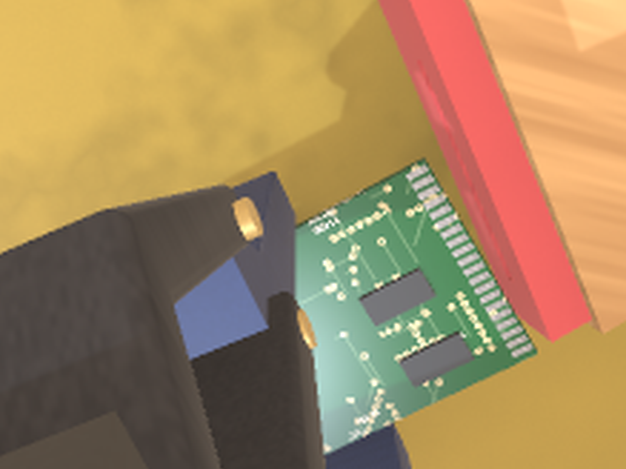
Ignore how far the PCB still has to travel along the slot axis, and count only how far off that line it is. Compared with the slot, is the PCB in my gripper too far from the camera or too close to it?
It's too far from the camera.
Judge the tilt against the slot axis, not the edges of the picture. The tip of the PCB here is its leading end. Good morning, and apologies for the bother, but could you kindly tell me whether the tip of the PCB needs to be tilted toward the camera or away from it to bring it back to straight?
Away
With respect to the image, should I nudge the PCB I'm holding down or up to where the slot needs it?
up
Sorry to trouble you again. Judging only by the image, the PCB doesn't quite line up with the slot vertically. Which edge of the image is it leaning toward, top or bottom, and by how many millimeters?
Bottom, 13.4 mm
